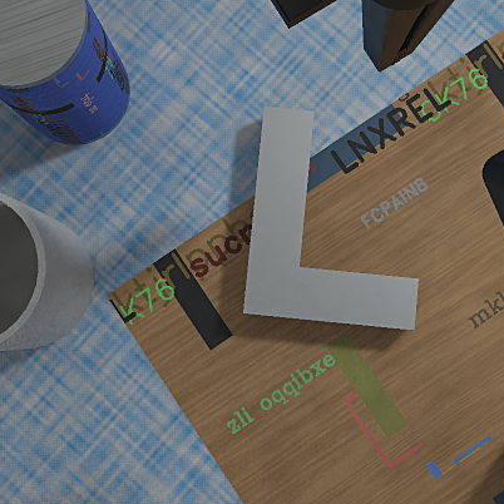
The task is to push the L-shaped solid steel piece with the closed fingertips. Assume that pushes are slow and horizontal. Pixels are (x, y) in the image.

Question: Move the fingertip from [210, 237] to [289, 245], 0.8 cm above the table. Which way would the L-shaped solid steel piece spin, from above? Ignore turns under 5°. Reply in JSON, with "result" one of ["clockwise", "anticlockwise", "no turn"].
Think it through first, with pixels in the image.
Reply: In the image, it goes mostly right.
The center of mass is at [306, 244].
The push's line passes through the center of mass.
Pushing right, through the center of mass, slides it with almost no turn.
Answer: {"result": "no turn"}
